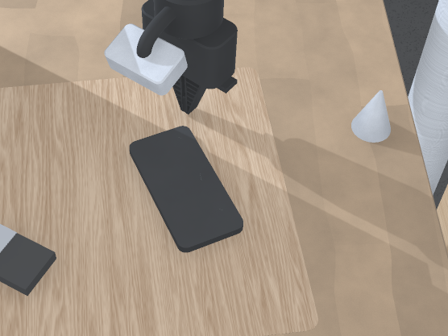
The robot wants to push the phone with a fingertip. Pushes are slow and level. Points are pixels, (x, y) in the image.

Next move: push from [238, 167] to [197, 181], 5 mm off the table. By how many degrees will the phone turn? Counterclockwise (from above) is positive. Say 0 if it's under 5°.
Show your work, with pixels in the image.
In the image, it goes mostly left.
The center of mass is at [184, 185].
The push's line passes through the center of mass.
Pushing left, through the center of mass, slides it with almost no turn.
Answer: 0
